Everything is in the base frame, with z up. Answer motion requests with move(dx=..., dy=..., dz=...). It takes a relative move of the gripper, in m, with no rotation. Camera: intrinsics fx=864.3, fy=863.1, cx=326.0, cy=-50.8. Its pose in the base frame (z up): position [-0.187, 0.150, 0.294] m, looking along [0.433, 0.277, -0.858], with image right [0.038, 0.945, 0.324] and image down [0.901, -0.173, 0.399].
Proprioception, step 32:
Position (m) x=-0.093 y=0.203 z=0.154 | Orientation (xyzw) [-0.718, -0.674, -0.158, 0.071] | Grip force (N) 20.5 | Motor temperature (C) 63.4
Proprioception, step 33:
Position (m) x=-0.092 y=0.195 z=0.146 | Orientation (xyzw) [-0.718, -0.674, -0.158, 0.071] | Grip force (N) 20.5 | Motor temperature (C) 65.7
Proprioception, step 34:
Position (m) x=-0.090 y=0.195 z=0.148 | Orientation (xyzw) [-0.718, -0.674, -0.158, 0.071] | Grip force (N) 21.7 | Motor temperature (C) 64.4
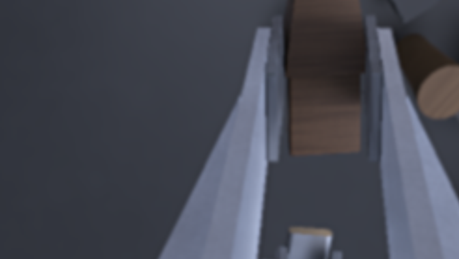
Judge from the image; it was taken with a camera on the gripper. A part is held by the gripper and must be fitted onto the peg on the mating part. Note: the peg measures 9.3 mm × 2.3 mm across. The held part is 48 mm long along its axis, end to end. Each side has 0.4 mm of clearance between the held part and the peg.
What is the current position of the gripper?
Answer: x=-0.090 y=0.195 z=0.148
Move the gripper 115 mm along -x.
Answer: move(dx=-0.115, dy=0.000, dz=0.000)
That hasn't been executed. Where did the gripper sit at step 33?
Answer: x=-0.092 y=0.195 z=0.146
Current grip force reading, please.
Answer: 21.7 N
